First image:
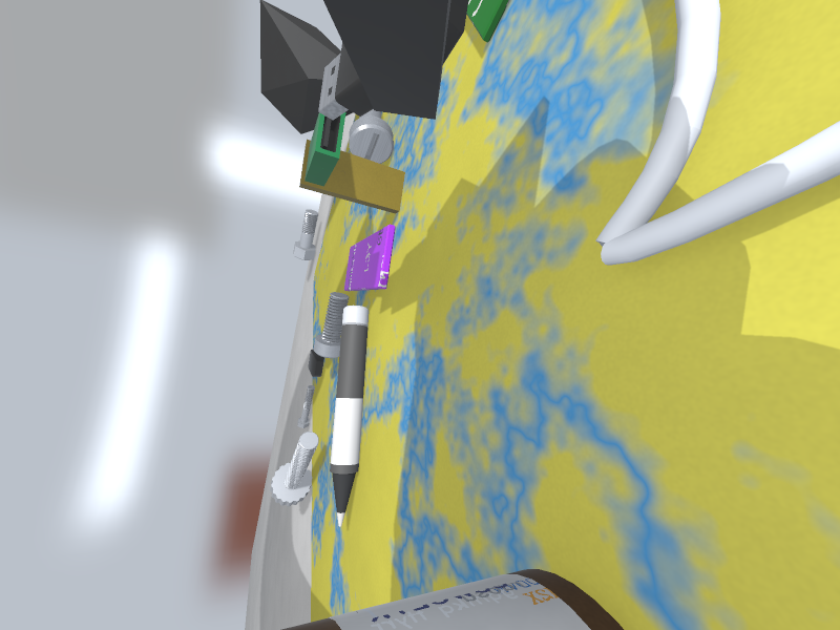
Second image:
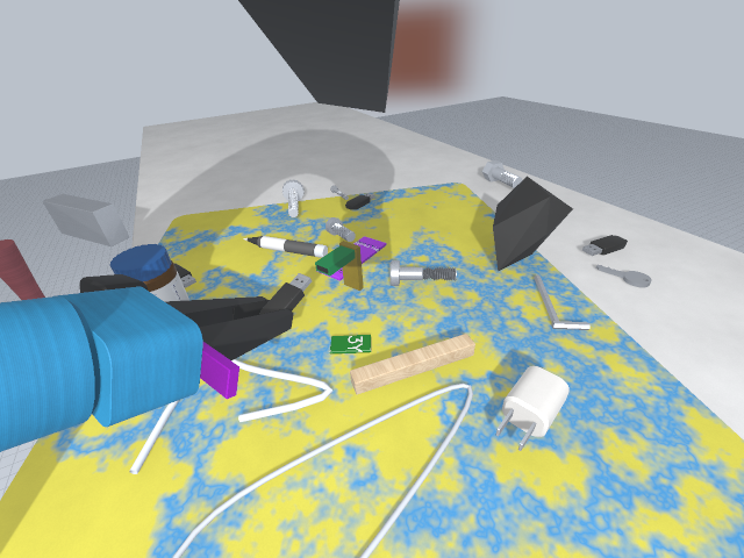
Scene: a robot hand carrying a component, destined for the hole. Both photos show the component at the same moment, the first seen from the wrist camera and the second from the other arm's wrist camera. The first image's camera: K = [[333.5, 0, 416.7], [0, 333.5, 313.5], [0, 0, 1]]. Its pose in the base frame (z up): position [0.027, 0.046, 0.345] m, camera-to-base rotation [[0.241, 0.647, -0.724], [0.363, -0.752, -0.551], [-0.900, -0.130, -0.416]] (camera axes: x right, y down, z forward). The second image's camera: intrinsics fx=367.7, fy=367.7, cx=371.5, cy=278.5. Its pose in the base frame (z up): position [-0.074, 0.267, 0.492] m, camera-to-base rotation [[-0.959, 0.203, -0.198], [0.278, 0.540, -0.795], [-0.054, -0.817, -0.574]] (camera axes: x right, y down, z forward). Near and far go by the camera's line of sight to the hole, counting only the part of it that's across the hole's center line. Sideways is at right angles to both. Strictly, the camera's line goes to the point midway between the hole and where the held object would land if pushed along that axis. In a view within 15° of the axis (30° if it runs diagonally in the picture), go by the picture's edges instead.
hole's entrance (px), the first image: [330, 131]
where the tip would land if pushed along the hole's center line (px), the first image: [318, 125]
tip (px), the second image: [305, 276]
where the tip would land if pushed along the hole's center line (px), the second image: [322, 265]
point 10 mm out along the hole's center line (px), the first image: [336, 116]
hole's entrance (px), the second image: [322, 269]
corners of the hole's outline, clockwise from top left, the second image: [316, 264], [327, 269], [328, 274], [317, 269]
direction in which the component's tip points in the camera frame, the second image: [0.55, -0.72, 0.42]
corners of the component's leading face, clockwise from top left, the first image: [324, 67], [339, 77], [333, 120], [317, 112]

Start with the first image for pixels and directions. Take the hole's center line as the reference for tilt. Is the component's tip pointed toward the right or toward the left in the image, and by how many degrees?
Toward the left, 18.2°

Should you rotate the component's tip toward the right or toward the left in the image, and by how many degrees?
Toward the right, 18.2°
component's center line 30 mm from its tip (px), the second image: [279, 306]
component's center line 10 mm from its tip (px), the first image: [348, 79]
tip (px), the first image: [328, 94]
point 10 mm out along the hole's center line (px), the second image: [313, 275]
